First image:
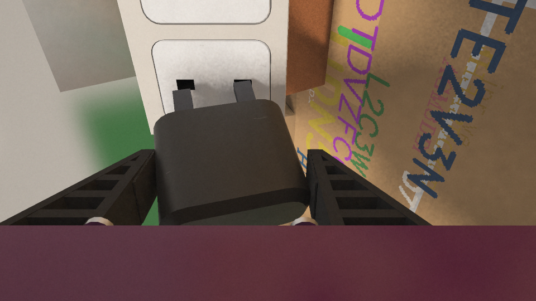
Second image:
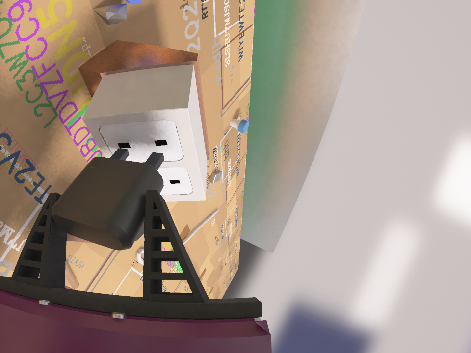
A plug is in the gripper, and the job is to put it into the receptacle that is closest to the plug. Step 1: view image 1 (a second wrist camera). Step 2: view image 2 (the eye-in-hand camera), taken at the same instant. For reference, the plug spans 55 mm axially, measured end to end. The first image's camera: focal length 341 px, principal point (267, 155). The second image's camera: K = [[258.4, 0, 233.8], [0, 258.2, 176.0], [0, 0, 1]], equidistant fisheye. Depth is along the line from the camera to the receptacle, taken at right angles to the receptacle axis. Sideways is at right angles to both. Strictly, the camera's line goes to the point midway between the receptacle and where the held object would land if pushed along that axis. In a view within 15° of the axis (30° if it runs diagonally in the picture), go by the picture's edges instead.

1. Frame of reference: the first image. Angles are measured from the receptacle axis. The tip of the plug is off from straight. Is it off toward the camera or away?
toward

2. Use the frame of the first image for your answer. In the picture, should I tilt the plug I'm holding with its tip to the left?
No

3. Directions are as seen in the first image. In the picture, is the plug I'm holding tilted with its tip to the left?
Yes

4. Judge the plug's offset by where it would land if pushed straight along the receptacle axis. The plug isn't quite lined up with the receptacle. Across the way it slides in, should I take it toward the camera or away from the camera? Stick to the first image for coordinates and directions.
away

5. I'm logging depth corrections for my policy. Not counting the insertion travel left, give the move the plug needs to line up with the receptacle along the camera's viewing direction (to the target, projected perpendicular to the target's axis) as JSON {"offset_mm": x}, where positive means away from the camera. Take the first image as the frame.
{"offset_mm": 1}
